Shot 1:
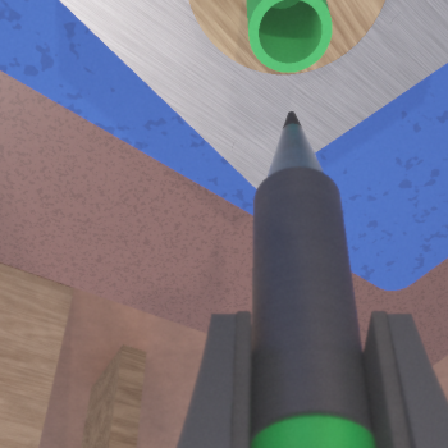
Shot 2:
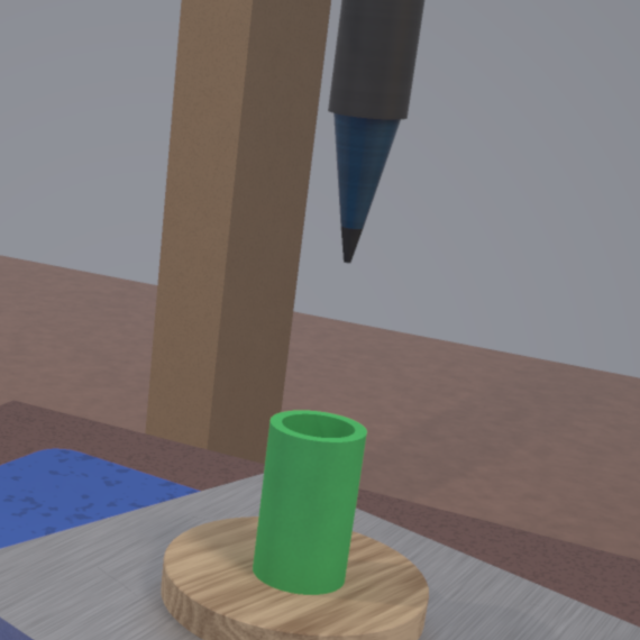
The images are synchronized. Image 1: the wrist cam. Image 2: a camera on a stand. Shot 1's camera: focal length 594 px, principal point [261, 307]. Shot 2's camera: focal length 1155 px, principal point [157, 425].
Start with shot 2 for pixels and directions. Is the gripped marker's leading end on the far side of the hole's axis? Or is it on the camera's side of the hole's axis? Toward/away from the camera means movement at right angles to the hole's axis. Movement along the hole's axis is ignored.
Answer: Camera's side
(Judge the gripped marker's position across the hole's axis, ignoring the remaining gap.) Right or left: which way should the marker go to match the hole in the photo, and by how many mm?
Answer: Left, 1.6 mm
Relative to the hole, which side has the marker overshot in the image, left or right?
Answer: Right
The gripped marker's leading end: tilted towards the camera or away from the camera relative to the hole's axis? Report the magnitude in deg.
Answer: Away, 2.5 degrees
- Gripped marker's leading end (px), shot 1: [291, 114]
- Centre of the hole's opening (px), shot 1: [290, 32]
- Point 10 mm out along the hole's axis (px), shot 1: [293, 48]
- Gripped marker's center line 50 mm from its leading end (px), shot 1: [300, 259]
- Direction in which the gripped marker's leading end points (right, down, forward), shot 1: [0.00, -0.75, 0.66]
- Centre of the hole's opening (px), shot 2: [318, 425]
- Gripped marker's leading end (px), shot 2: [347, 262]
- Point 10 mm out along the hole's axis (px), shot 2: [323, 387]
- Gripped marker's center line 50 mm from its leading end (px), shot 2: [377, 37]
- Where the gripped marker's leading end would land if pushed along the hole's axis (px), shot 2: [324, 429]
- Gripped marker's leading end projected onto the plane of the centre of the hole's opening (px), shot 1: [280, 36]
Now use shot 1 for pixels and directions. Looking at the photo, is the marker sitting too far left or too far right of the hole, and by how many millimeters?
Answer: Too far left, 2.9 mm
